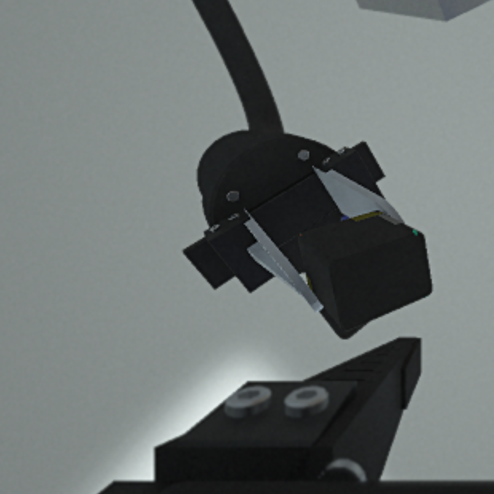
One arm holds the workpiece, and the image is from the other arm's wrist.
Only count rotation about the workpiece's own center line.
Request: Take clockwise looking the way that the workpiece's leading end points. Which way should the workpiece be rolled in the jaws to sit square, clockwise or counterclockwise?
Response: clockwise
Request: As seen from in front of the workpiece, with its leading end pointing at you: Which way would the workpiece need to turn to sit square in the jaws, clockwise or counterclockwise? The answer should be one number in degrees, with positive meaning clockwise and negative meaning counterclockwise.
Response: -20
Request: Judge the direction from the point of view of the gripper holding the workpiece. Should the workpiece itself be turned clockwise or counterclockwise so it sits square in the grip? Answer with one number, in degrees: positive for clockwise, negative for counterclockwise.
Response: 20
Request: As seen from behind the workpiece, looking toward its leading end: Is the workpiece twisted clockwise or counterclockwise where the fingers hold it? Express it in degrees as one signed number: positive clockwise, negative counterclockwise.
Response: -20
